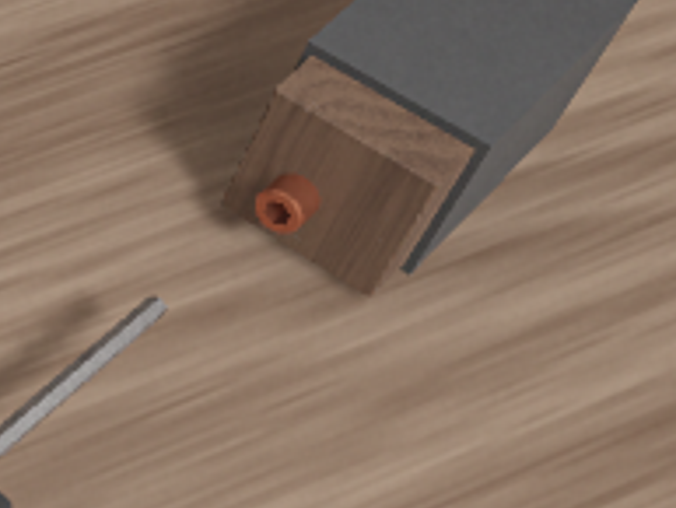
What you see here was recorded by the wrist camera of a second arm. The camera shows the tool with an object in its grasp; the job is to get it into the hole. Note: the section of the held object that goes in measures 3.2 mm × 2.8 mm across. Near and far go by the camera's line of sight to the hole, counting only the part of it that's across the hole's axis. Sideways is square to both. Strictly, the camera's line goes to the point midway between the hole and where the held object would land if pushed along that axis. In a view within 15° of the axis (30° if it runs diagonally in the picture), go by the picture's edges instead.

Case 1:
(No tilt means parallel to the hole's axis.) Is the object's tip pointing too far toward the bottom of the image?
Yes
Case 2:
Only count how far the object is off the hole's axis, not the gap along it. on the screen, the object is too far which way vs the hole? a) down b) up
b
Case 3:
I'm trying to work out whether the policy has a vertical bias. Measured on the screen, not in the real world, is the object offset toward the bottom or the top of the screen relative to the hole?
Top
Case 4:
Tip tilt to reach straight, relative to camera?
3° toward the camera.
